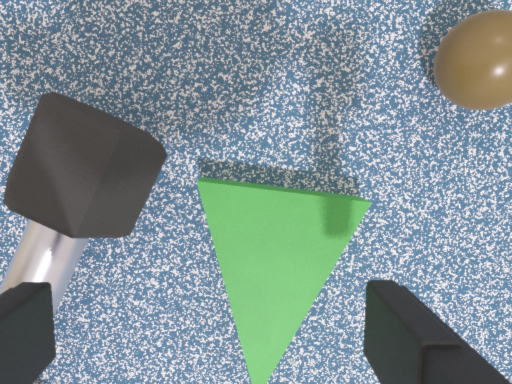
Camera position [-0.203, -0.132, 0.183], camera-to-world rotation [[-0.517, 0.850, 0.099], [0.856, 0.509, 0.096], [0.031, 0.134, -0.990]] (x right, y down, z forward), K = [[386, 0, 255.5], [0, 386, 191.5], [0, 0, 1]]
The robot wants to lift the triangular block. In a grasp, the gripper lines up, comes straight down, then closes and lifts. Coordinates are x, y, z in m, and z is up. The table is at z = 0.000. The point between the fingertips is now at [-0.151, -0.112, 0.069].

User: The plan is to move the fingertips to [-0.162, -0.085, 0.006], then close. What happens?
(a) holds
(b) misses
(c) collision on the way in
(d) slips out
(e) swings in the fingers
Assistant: a

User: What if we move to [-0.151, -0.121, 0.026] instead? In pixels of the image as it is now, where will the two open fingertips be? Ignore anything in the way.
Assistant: [84, 261] and [315, 260]

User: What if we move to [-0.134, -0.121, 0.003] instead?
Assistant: [86, 276] and [287, 275]

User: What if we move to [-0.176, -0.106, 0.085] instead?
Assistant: [90, 280] and [453, 278]

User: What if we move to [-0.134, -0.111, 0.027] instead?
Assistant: [86, 308] and [314, 306]

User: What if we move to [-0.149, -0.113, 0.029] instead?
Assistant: [99, 276] and [331, 275]

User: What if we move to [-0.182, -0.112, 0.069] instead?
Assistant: [103, 234] and [420, 234]
